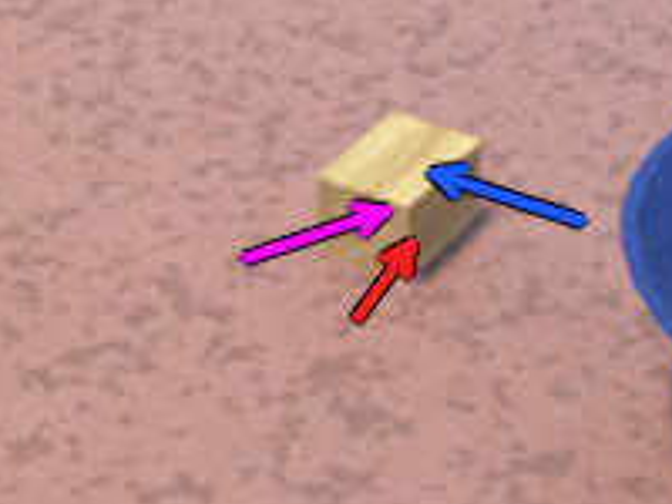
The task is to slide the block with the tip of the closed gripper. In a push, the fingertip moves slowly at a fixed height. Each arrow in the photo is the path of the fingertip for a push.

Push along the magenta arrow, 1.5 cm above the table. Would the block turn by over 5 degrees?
Yes.
